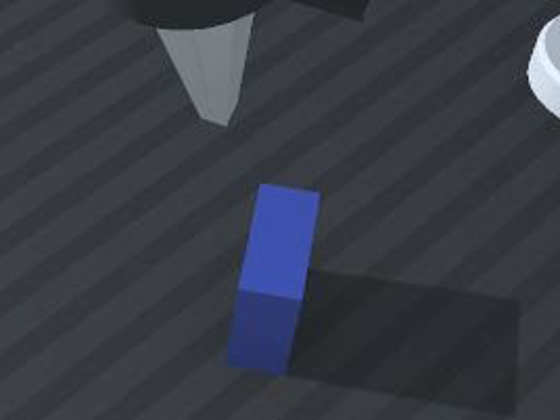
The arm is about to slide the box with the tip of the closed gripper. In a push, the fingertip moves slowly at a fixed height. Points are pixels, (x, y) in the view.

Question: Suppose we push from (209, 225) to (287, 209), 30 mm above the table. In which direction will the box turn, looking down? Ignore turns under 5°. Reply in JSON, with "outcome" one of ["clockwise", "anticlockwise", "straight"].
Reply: {"outcome": "clockwise"}

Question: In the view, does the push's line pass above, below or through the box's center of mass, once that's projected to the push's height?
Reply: Above it

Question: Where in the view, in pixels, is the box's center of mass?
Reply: (272, 278)

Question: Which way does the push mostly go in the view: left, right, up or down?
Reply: right
